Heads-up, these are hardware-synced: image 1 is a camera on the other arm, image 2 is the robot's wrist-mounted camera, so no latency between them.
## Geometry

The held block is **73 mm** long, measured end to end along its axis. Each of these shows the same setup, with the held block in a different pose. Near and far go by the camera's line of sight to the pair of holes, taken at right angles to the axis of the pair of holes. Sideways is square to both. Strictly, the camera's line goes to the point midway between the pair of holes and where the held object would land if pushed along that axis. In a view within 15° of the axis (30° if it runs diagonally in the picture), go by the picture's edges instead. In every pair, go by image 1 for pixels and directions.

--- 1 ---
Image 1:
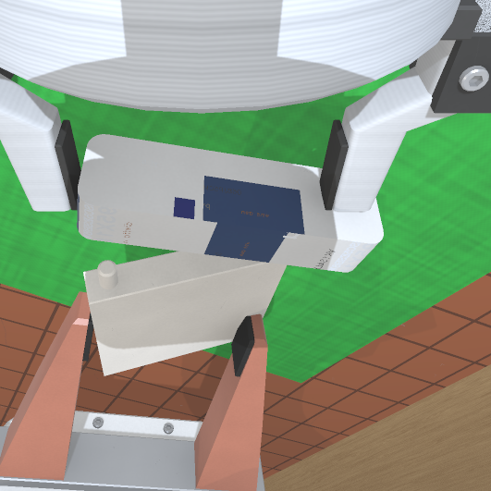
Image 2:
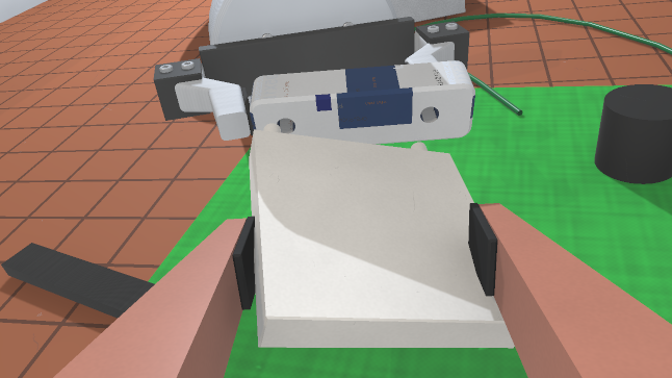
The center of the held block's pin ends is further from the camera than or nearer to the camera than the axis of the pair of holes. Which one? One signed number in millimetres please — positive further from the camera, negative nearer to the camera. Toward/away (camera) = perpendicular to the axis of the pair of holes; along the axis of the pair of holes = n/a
-3

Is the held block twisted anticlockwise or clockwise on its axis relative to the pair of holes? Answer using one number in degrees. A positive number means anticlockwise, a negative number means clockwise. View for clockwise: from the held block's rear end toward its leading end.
-18

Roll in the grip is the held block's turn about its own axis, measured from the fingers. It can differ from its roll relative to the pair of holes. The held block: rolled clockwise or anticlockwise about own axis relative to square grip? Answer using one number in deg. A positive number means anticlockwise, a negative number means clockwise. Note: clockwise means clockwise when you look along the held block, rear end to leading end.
-18

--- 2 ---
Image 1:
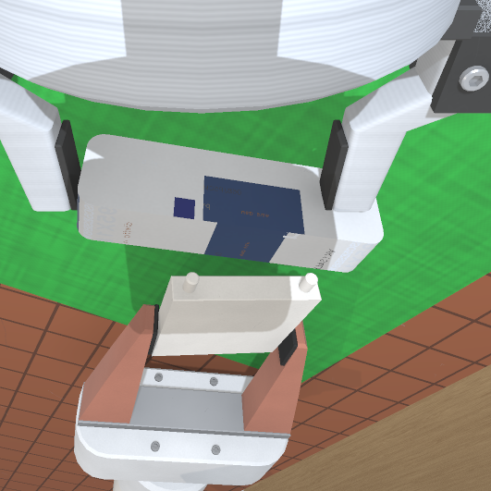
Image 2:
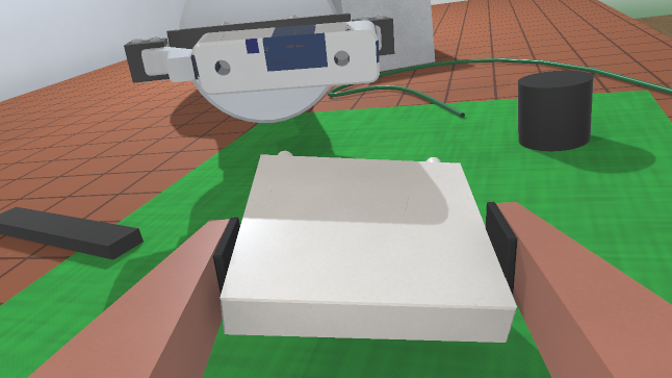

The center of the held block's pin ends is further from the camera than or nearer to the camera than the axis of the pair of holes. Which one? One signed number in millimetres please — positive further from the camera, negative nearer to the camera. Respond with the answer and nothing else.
27

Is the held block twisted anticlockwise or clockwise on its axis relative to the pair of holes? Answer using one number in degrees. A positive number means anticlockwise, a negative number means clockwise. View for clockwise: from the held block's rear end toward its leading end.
-7

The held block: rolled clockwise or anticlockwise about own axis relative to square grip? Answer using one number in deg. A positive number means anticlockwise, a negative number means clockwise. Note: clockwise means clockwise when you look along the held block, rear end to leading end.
-7

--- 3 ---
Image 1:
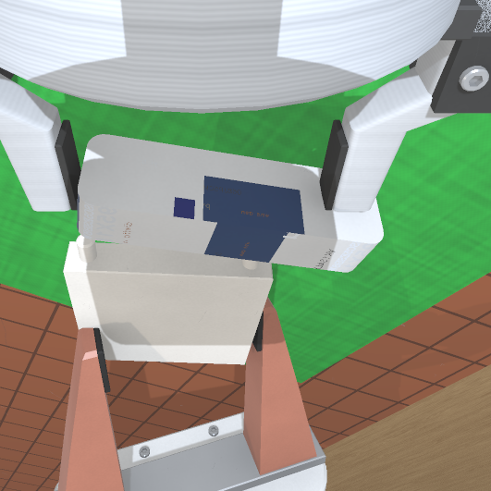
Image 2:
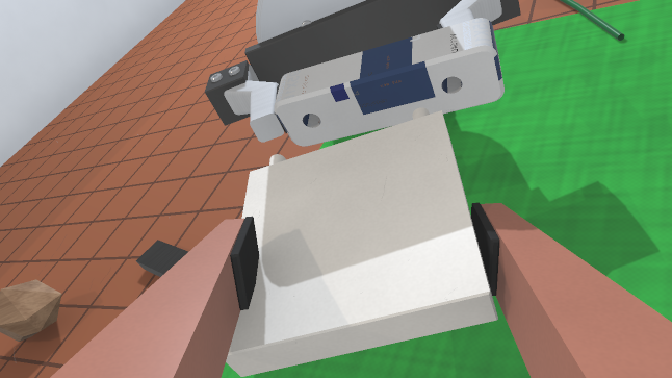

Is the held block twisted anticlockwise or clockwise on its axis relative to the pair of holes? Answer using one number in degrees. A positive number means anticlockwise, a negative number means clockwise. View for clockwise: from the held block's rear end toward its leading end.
-1

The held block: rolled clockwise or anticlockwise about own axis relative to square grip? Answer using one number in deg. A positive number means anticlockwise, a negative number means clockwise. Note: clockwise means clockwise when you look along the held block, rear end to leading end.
17

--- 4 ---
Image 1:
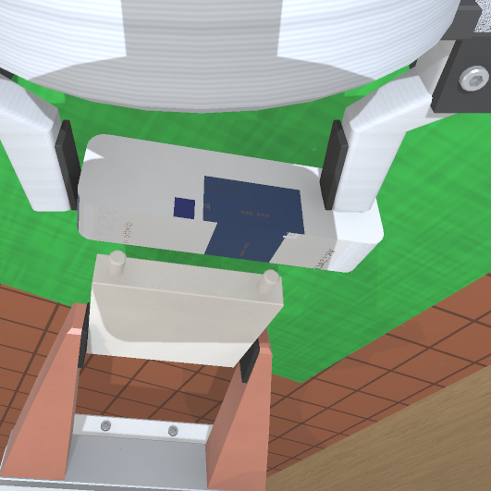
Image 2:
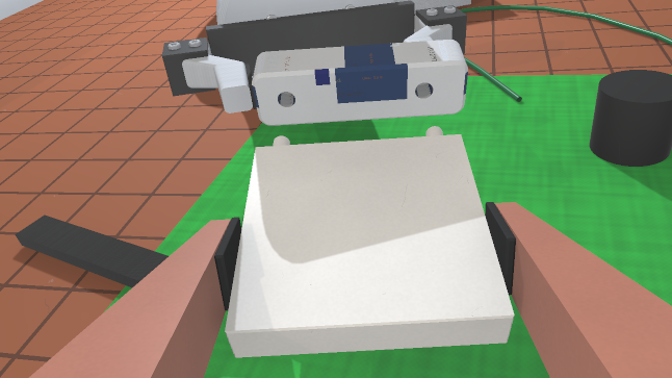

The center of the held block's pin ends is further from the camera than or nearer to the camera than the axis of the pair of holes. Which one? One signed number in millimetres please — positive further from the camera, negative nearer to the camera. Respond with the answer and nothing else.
0

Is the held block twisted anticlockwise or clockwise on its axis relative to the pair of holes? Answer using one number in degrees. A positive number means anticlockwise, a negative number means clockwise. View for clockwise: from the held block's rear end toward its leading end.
0

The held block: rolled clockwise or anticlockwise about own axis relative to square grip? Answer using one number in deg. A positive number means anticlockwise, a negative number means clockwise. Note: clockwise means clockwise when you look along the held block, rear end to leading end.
0

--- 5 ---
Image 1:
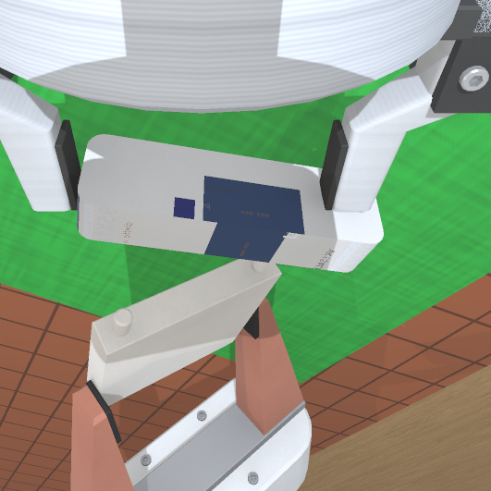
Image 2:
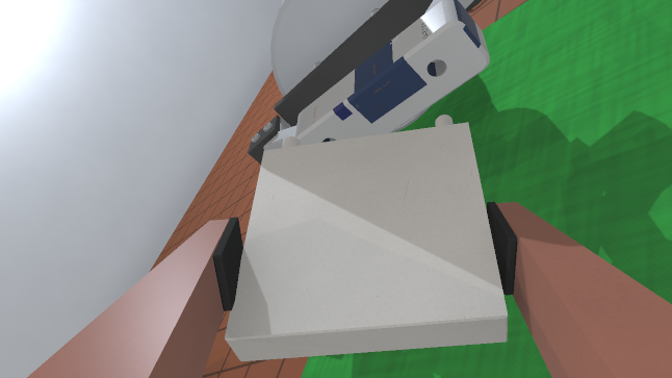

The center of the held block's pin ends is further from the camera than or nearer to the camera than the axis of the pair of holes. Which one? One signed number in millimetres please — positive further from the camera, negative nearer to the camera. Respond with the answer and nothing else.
-7

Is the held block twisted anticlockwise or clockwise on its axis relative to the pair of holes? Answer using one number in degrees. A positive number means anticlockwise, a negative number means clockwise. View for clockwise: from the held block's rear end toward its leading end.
-31

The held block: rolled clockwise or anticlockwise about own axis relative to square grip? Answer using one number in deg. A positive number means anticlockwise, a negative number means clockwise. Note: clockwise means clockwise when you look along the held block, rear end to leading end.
8
